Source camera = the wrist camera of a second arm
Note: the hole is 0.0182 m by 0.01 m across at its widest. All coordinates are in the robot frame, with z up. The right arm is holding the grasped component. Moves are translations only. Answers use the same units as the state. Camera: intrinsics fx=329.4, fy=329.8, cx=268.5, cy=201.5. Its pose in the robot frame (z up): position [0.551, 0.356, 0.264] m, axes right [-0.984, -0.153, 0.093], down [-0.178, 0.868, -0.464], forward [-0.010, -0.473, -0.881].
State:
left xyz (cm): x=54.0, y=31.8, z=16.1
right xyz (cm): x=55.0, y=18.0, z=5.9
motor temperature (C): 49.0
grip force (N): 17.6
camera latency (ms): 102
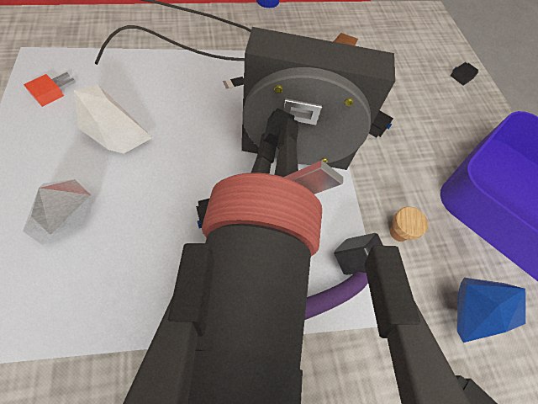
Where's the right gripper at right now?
x=55.0, y=18.0, z=5.9

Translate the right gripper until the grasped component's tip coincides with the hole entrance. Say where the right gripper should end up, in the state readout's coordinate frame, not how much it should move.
x=53.6, y=18.0, z=6.4
